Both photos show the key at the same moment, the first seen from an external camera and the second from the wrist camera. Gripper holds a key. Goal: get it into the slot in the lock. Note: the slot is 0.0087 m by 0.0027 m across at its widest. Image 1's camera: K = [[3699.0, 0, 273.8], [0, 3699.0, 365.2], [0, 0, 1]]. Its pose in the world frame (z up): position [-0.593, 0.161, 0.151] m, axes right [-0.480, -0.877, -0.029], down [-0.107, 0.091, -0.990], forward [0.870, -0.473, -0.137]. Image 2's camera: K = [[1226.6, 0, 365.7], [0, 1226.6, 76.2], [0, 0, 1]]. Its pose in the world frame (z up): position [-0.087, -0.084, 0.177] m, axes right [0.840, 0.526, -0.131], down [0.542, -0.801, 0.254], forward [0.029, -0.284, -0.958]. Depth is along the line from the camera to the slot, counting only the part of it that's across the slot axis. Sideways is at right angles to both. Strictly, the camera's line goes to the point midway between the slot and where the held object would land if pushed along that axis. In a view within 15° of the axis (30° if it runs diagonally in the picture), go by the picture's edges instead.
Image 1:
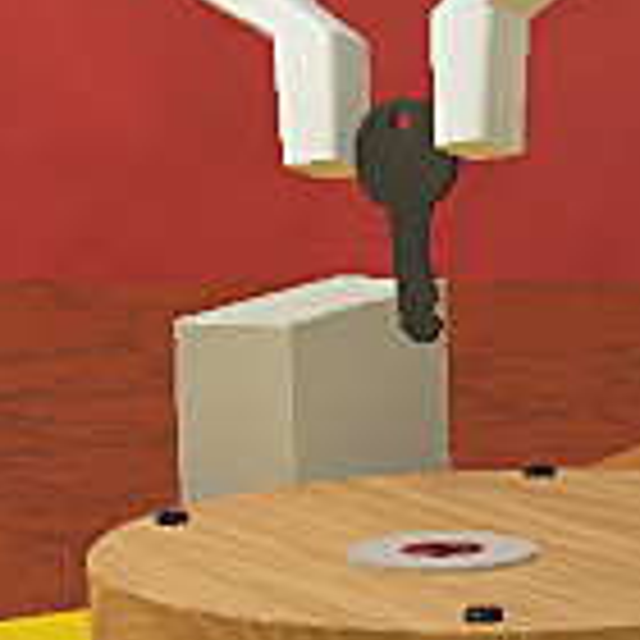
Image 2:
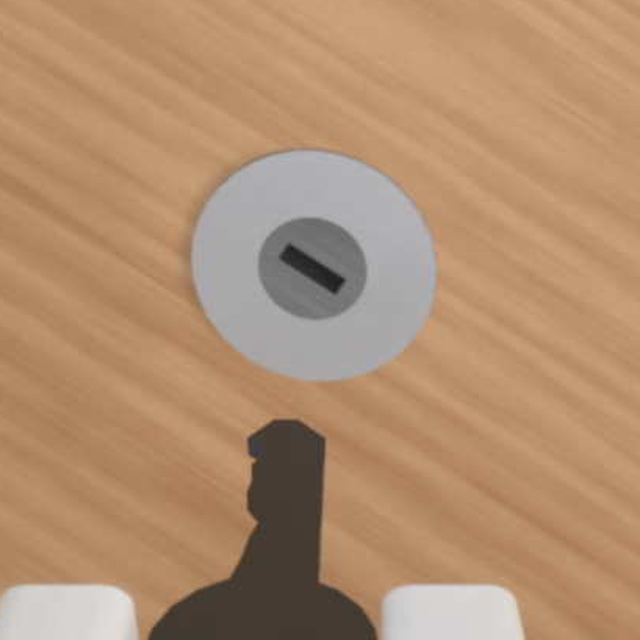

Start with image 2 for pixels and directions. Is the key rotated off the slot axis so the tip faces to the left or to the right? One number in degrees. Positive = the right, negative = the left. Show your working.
Tip at (286, 427)
20 mm back along its center line: (271, 571)
If it were straight, that would be at (240, 553)
The difference has a component of 36.0 px to the right
At about 11.9 px/mm, that's 36.0 / 11.9 = 3.0 mm
Its rear end leans asin(3.0 / 20) = 9° that way, so its tip points to the left
So: -9

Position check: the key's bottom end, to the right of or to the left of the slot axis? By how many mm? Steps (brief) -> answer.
Tip at (286, 427), slot at (312, 268)
Gap along the axis ≈ 34.1 mm
Pushed straight in, it lands at (338, 285)
Its miss has a component of 30.1 px to the right
Scale that way ≈ 7.92 px/mm
Offset = 30.1 / 7.92 = 3.8 mm
So: right, 3.8 mm

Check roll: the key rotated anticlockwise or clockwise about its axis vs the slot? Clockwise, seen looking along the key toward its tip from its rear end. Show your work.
Across its tip, its midline runs from (274, 427) to (298, 427)
Matched to the slot, that would run from (275, 422) to (296, 433)
So it's rolled about 32° anticlockwise
So: anticlockwise

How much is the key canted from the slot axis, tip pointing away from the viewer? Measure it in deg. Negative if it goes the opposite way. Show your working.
Tip at (286, 427)
20 mm back along its center line: (271, 571)
If it were straight, that would be at (240, 553)
The difference has a component of 6.7 px away from the viewer
At about 10.04 px/mm, that's 6.7 / 10.04 = 0.7 mm
Its rear end leans asin(0.7 / 20) = 2° that way, so its tip points toward the viewer
So: -2
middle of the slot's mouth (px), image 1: (443, 549)
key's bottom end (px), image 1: (426, 342)
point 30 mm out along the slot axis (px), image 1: (439, 369)
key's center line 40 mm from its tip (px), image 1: (401, 102)
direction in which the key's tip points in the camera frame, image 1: [0.10, 0.99, 0.00]
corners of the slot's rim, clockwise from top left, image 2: (288, 242), (346, 279), (335, 295), (277, 258)
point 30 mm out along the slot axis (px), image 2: (261, 386)
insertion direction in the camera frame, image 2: [0.13, -0.25, 0.96]
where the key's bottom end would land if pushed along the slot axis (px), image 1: (430, 545)
